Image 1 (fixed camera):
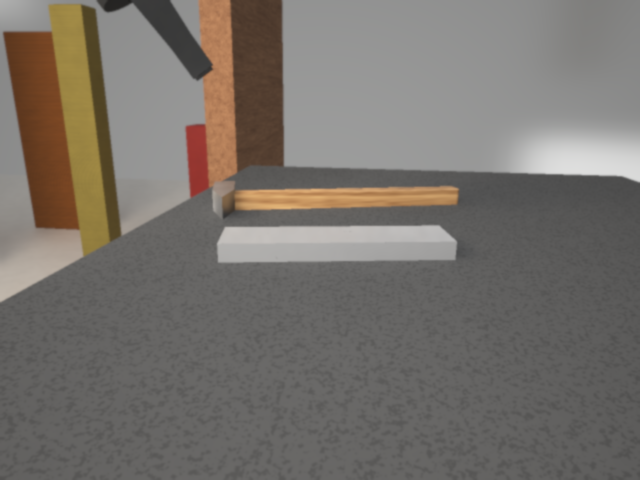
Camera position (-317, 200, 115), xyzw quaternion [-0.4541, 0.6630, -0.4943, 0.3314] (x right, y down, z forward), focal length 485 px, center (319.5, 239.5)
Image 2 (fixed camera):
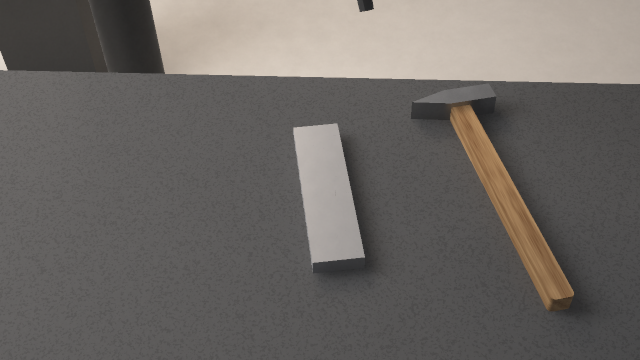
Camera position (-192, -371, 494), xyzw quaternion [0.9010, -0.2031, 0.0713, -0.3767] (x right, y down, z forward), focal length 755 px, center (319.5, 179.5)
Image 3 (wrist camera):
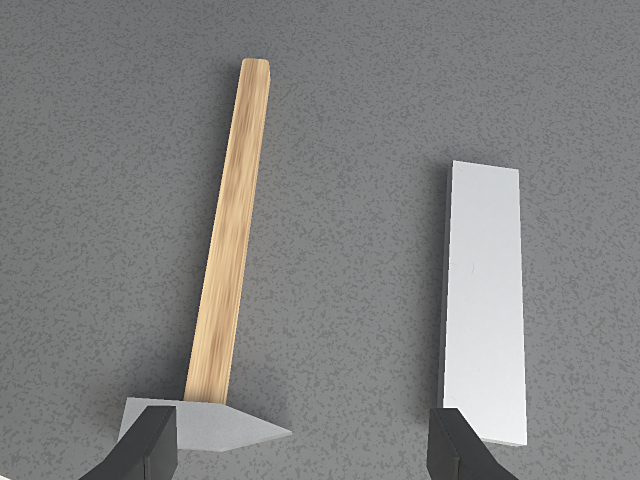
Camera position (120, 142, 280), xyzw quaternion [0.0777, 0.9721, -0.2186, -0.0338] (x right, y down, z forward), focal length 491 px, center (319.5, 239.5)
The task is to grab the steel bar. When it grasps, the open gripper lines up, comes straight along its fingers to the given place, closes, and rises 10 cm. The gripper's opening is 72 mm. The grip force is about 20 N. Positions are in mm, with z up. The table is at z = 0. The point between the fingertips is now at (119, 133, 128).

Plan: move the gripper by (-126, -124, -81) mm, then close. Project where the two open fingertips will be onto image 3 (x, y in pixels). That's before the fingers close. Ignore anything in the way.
(426, 174) and (551, 177)

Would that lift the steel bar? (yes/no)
no
